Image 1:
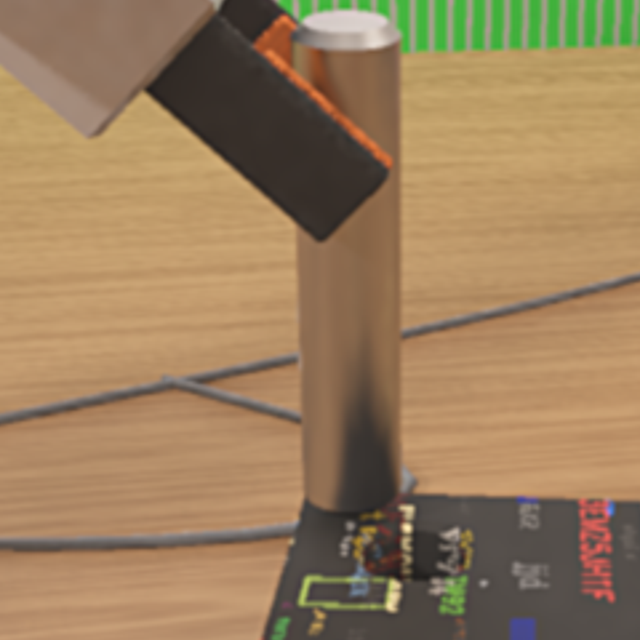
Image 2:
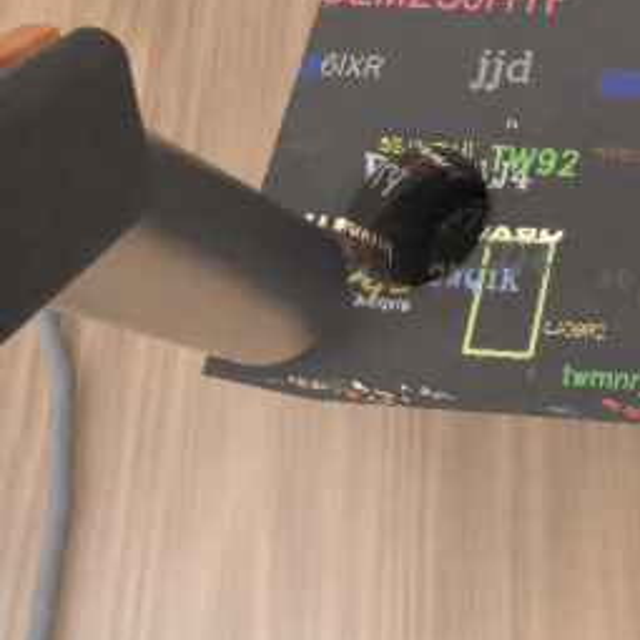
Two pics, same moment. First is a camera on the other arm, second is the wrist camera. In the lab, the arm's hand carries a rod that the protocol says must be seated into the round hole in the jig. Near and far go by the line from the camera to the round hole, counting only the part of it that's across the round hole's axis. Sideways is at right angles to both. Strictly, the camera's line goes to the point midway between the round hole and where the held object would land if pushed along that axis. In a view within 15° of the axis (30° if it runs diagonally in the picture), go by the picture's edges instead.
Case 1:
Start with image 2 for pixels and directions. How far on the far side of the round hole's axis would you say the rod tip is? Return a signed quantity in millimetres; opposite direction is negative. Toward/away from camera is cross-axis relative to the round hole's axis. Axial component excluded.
6.3

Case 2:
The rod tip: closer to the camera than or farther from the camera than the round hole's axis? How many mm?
6.3 mm farther

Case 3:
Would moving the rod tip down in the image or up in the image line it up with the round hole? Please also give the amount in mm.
12.9 mm up

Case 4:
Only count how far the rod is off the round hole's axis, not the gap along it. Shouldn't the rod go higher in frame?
Yes
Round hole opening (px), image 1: [413, 549]
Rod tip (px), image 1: [352, 497]
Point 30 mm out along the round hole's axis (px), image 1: [413, 360]
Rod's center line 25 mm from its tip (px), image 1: [350, 348]
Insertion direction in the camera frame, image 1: [-0.01, 0.94, 0.35]
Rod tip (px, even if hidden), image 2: [283, 293]
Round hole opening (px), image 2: [412, 212]
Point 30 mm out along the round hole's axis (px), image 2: [271, 125]
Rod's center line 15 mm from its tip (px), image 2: [209, 262]
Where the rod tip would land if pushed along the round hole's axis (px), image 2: [296, 298]
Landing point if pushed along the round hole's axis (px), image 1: [352, 514]

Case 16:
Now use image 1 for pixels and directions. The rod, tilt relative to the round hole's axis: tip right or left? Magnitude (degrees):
0°

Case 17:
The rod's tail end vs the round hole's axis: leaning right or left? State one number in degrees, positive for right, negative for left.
0
